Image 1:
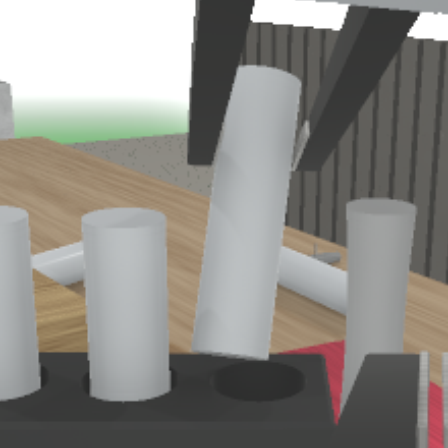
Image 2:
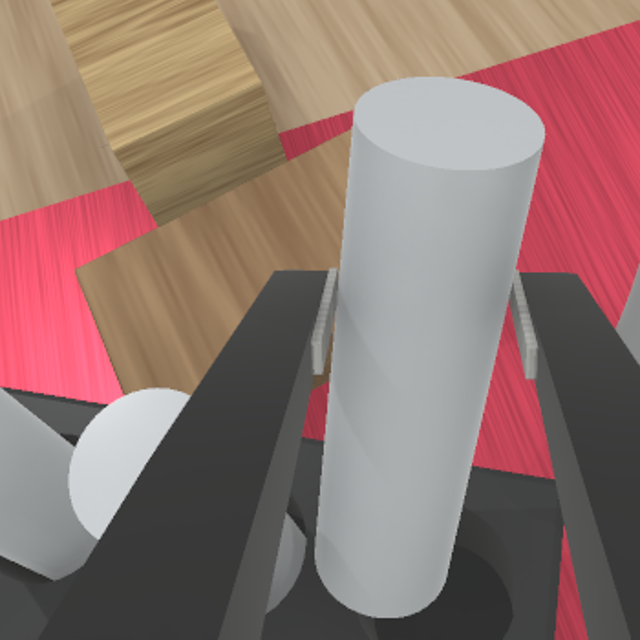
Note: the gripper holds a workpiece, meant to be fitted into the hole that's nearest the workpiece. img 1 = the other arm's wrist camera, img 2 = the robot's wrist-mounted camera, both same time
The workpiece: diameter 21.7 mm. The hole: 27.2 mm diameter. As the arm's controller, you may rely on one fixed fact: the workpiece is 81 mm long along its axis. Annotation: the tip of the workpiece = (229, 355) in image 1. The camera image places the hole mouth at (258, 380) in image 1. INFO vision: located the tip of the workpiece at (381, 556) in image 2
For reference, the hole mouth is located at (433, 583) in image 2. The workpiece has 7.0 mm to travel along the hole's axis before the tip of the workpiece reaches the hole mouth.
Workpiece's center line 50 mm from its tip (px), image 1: (251, 182)
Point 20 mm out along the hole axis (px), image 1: (259, 314)
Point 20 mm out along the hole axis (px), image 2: (425, 558)
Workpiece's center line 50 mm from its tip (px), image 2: (417, 324)
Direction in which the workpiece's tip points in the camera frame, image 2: [-0.05, 0.83, 0.56]
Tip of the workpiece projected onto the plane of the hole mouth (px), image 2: (385, 564)
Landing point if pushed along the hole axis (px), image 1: (229, 378)
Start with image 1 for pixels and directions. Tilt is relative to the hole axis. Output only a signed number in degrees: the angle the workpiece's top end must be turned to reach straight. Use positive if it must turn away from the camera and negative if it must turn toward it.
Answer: -26
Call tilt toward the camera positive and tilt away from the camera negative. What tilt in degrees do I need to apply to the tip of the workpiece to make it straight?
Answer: -26°
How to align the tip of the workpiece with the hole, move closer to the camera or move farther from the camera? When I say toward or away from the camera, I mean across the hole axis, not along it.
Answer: Closer
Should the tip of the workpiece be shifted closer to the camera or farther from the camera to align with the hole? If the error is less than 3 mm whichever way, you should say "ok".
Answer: ok
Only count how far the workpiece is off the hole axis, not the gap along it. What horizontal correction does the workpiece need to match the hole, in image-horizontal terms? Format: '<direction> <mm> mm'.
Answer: right 8 mm
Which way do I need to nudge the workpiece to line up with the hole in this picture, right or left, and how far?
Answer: Right, 8 mm
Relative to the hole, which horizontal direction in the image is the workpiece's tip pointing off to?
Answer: Left
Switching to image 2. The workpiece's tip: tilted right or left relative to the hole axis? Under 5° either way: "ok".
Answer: Left
